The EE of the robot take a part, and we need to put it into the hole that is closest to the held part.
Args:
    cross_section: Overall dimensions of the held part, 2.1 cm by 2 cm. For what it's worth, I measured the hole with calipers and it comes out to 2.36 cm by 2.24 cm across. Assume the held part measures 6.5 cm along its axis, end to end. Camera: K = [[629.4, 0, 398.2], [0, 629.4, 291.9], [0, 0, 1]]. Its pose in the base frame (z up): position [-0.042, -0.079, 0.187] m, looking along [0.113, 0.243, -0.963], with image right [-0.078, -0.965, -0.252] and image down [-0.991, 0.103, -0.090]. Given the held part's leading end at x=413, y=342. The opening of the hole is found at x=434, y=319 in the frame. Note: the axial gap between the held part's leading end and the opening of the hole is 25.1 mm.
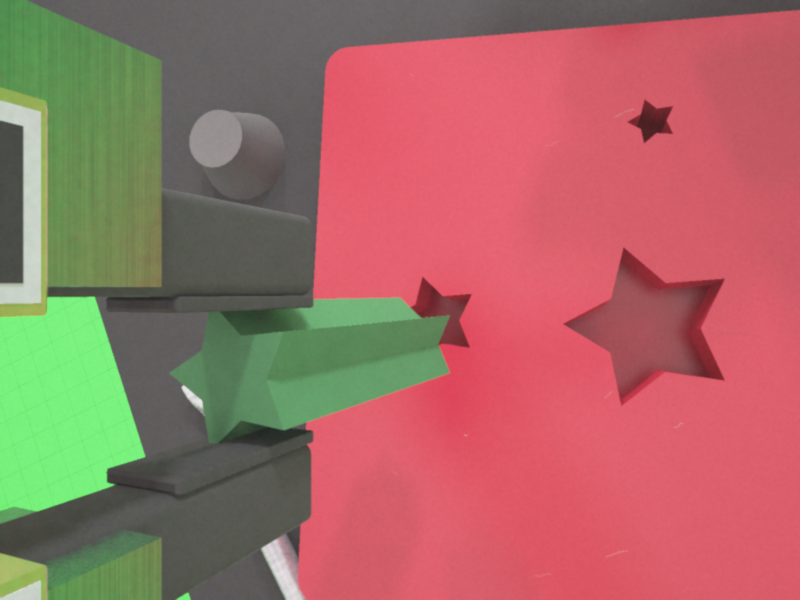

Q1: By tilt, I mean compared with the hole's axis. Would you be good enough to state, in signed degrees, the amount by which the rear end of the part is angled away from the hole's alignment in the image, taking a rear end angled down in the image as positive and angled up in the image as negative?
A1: +5°

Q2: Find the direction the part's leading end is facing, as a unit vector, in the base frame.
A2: [0.07, -0.18, -0.98]

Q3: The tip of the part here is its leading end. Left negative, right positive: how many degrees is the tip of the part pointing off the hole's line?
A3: 10°

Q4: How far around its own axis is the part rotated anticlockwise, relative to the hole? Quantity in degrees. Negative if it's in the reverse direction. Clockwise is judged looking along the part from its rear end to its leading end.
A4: +1

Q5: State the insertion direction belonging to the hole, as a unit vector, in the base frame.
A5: [0.00, 0.00, -1.00]

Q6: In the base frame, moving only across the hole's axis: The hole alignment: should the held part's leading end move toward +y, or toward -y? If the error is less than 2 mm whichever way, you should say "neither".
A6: neither

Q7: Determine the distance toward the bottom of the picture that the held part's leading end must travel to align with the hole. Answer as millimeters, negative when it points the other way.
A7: -7

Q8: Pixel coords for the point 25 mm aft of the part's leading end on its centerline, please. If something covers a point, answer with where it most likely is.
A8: x=363, y=352

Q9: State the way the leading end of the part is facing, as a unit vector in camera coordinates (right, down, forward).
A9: [0.41, 0.00, 0.91]

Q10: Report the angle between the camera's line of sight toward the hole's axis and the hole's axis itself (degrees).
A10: 12

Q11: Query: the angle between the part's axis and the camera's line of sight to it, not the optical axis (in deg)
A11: 23

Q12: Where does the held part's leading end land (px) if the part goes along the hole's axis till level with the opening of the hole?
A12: x=435, y=344

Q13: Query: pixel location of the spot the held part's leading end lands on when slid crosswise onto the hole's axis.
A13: x=413, y=314
